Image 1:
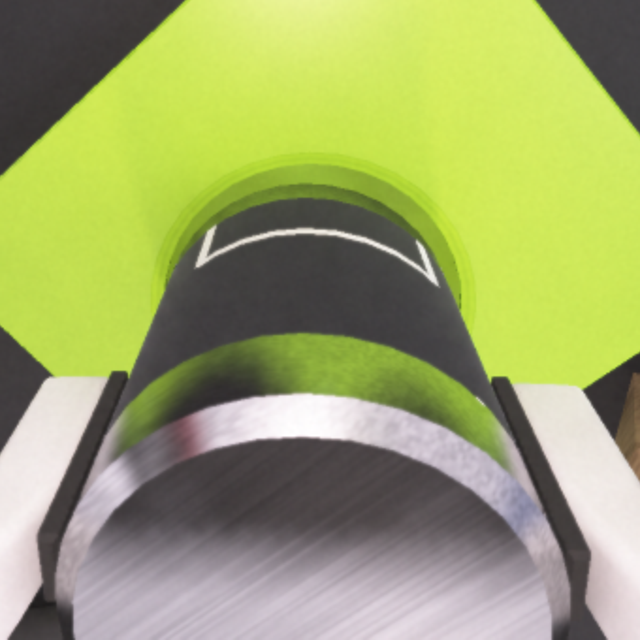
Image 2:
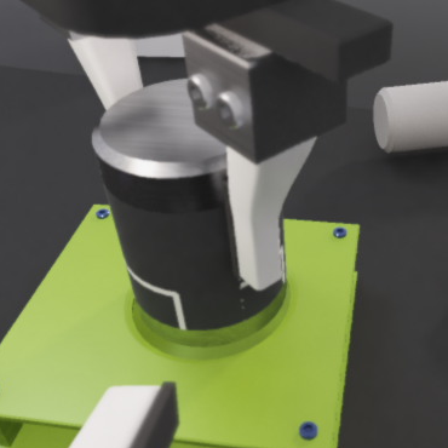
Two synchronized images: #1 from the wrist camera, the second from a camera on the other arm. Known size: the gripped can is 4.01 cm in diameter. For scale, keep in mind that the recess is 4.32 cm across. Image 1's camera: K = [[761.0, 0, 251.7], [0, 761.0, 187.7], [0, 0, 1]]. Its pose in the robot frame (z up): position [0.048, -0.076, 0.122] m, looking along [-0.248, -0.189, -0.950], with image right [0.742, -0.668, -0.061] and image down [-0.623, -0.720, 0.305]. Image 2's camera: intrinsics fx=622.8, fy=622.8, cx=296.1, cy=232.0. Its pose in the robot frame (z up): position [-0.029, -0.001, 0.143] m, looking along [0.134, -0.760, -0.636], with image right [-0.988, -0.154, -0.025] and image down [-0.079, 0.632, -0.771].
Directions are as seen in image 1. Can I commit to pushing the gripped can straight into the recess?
Yes. It's lined up and straight, so push it straight in.

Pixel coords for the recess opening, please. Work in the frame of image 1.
(311, 308)

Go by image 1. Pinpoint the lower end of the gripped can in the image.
(306, 312)

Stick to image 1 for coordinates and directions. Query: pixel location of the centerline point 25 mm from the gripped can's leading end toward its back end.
(306, 413)

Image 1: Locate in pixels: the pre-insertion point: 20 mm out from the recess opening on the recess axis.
(313, 384)

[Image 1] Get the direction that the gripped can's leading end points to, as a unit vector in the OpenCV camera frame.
[0.07, -0.30, 0.95]

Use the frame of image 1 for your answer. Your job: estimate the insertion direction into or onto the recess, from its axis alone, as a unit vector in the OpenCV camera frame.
[0.06, -0.31, 0.95]

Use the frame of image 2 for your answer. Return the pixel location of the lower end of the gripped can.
(213, 294)

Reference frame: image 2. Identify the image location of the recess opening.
(211, 295)

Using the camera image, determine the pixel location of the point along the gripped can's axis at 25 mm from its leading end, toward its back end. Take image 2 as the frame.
(202, 222)

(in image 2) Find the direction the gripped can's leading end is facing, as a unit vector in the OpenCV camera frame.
[0.03, 0.77, 0.64]

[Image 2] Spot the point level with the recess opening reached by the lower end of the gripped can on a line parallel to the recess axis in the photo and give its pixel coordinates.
(213, 296)

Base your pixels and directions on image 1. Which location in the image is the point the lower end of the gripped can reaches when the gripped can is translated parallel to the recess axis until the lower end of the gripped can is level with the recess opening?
(306, 310)
